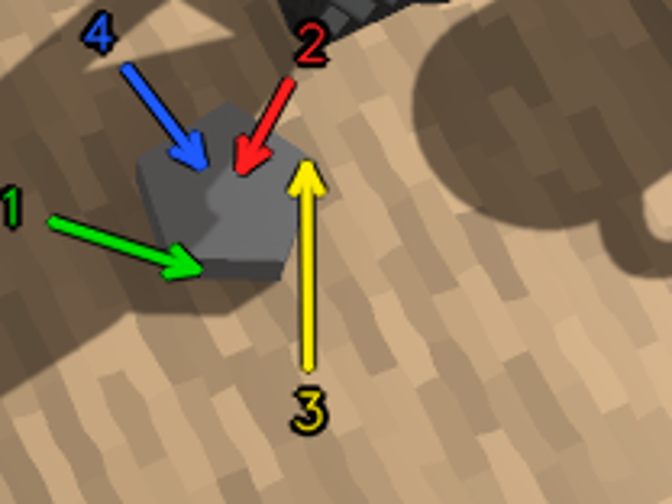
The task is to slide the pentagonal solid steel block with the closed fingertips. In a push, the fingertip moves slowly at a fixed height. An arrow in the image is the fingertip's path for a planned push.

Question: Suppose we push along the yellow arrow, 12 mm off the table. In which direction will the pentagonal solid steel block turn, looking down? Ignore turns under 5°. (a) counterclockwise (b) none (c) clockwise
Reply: a

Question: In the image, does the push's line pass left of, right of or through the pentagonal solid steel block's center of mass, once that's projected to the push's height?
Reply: Right of it
